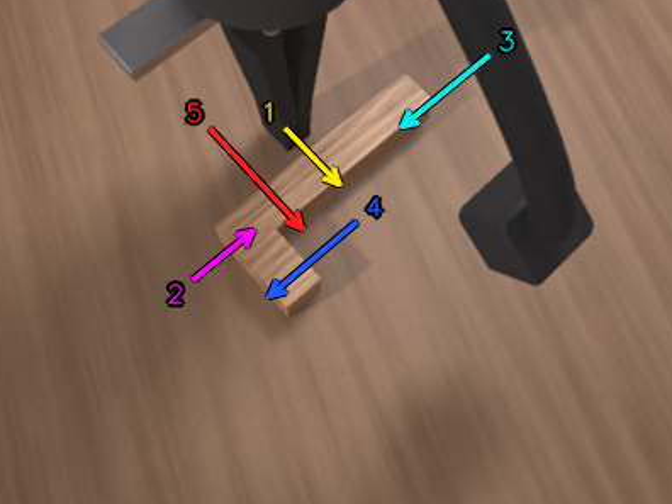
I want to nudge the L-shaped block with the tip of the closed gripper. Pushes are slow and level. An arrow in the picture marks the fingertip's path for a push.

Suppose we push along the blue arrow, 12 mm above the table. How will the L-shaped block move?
It slides, and turns clockwise by about 10° (seen from above).
